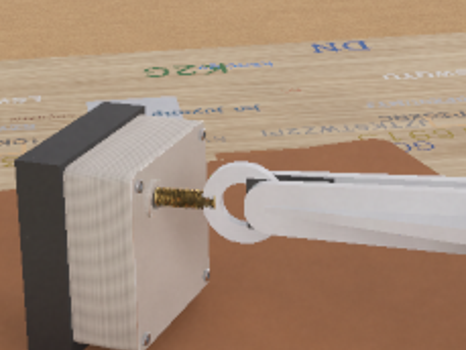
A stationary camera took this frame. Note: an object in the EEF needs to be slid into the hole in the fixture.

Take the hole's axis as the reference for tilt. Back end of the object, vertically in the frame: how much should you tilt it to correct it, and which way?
3°, down
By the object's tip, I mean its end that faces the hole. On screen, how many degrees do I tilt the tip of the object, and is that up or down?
3°, up
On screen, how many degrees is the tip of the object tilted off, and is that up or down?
3°, down
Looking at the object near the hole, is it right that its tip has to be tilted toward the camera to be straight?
No
